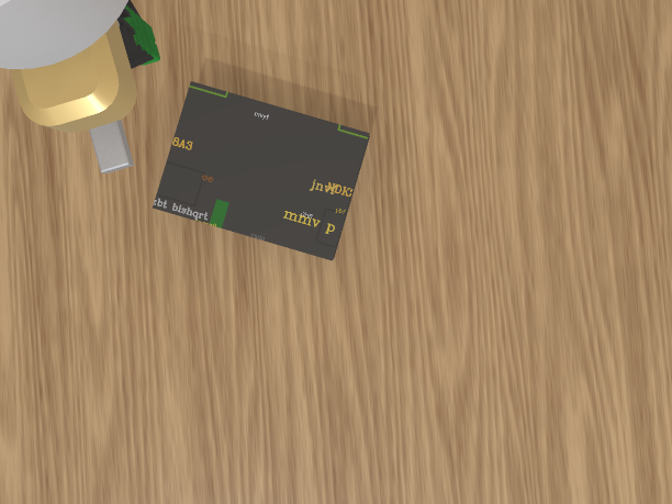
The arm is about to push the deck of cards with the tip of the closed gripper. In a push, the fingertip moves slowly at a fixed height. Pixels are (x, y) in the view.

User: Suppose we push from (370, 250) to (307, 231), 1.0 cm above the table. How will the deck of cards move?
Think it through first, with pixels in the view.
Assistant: In the view, it goes mostly left.
The center of mass is at (263, 171).
The push's line passes below the center of mass.
Pushing left, below the center of mass, turns it clockwise.
Answer: It slides, and turns clockwise by about 10° (seen from above).
